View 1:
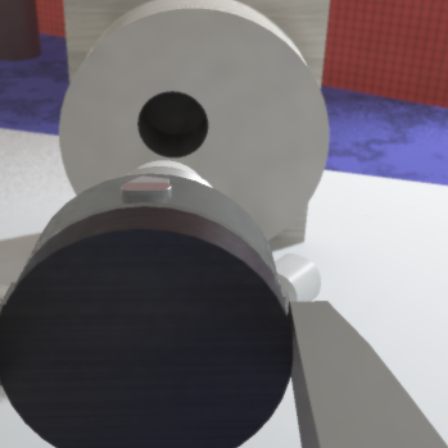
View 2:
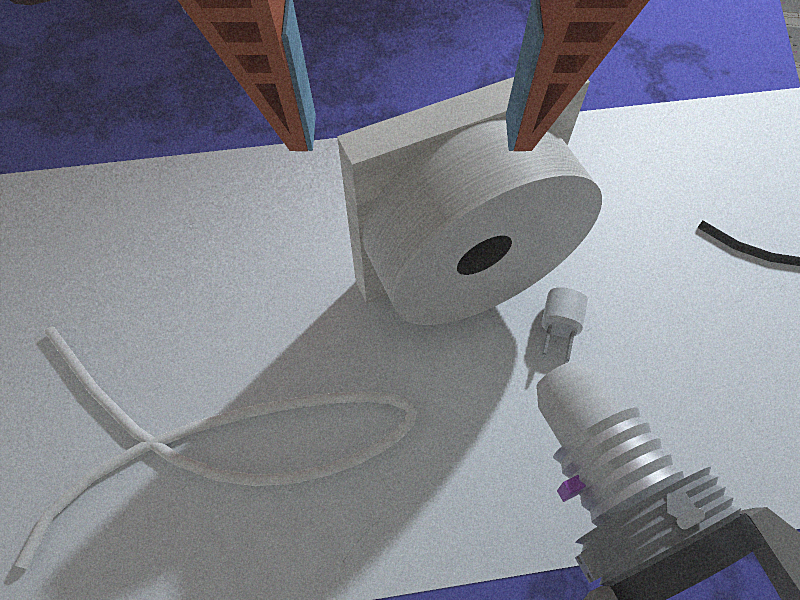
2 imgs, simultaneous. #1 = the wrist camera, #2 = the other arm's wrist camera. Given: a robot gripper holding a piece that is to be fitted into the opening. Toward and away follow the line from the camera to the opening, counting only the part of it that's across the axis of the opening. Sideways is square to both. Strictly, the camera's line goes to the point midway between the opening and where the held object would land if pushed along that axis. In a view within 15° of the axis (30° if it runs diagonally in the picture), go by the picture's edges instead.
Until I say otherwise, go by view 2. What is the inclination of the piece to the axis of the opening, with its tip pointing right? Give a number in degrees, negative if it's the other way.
-2

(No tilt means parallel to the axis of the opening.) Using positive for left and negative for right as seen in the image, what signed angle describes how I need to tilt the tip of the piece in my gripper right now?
-2°

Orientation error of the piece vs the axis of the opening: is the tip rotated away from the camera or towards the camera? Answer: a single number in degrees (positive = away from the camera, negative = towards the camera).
3

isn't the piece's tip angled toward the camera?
no

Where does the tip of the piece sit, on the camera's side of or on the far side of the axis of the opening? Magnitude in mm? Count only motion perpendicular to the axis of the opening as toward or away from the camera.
camera's side, 0.2 mm
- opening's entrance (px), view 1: (173, 125)
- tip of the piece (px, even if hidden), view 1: (165, 193)
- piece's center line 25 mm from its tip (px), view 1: (161, 226)
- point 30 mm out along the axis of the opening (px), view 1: (170, 152)
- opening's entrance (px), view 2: (484, 255)
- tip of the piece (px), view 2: (557, 374)
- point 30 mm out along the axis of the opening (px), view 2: (516, 307)
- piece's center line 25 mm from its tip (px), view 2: (590, 426)
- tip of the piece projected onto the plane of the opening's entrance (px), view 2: (484, 255)
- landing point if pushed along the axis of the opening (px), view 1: (173, 124)
